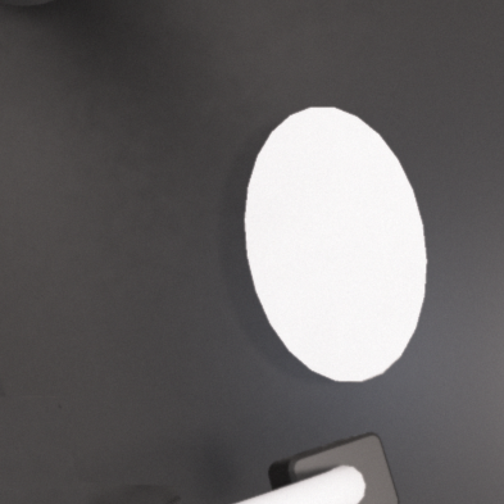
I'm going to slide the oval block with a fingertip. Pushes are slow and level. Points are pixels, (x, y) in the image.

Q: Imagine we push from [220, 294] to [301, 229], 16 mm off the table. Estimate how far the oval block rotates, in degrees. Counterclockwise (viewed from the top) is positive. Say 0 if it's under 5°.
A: -11
